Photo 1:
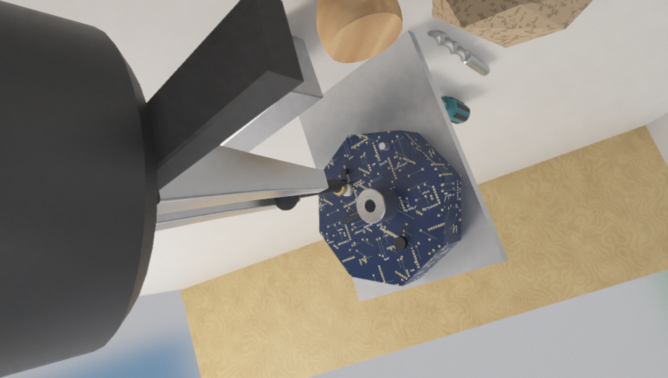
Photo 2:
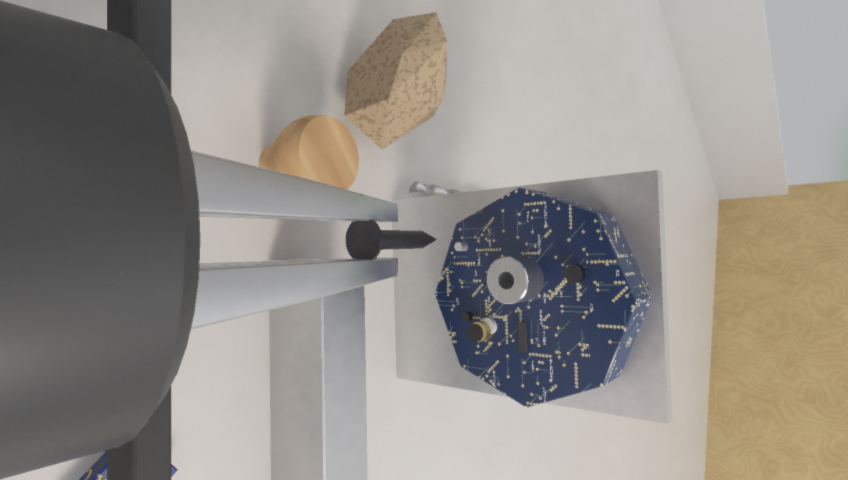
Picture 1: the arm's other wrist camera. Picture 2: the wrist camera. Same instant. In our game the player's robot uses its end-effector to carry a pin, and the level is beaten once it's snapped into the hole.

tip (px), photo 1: [346, 182]
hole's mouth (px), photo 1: [370, 205]
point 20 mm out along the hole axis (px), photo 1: [342, 209]
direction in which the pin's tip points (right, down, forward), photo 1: [0.62, -0.11, 0.77]
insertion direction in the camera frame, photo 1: [0.64, -0.04, 0.77]
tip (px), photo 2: [435, 239]
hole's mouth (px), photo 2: [506, 280]
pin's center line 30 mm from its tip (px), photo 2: [368, 239]
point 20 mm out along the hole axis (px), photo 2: [473, 284]
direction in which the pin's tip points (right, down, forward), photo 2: [0.56, 0.00, 0.83]
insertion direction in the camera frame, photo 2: [0.62, 0.00, 0.79]
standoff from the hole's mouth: 3.00 cm
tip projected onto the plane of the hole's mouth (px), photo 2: [488, 239]
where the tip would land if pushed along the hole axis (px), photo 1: [389, 180]
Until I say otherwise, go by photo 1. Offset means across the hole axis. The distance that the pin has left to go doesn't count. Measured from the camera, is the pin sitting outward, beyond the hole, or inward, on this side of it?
Inward
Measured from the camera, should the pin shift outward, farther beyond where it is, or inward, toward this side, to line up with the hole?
Outward
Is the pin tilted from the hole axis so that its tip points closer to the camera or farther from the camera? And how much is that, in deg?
farther, 0.6°
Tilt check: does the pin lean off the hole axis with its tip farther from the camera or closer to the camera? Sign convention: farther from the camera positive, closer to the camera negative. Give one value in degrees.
0.6
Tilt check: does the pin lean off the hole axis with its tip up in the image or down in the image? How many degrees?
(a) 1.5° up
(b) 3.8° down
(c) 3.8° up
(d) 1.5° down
c
